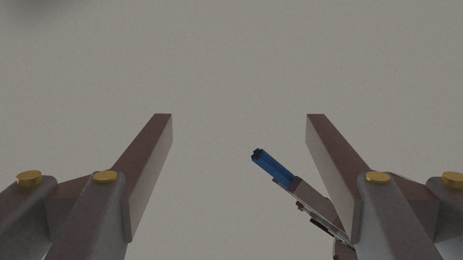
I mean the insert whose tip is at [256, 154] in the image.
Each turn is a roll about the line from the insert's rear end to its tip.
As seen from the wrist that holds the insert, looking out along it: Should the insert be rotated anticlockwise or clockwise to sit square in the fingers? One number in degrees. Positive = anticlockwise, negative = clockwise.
-31

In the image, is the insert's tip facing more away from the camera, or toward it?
toward

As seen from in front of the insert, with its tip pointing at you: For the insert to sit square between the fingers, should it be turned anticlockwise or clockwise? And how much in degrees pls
anticlockwise, 31°

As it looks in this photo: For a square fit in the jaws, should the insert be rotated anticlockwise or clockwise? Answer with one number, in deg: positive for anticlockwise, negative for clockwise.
+31

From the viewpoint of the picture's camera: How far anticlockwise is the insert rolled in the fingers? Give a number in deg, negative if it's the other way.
-31
